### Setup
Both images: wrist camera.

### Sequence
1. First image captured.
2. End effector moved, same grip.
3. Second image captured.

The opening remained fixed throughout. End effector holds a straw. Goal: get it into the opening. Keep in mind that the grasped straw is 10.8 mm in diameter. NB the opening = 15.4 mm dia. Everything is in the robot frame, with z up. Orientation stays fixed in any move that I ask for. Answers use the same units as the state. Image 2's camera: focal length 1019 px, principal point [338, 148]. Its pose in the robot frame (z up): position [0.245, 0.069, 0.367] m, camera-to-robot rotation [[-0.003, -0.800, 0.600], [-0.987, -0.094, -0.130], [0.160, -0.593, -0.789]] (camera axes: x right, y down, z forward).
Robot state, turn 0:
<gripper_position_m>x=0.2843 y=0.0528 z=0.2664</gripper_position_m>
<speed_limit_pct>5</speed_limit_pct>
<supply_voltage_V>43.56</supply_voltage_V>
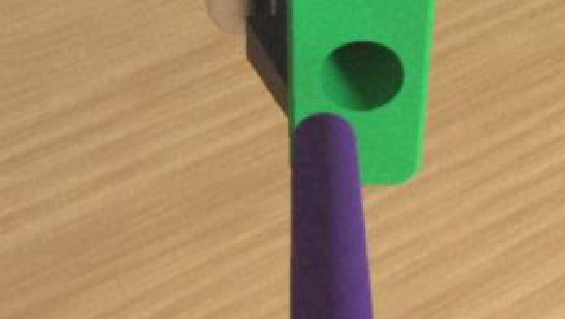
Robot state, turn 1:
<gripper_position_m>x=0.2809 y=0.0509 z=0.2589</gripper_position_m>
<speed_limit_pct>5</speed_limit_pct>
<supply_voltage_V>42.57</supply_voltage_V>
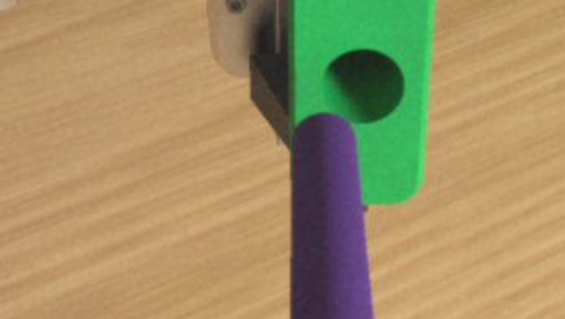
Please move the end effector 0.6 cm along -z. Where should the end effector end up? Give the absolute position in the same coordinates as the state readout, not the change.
x=0.2809 y=0.0509 z=0.2529
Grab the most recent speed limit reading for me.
5%
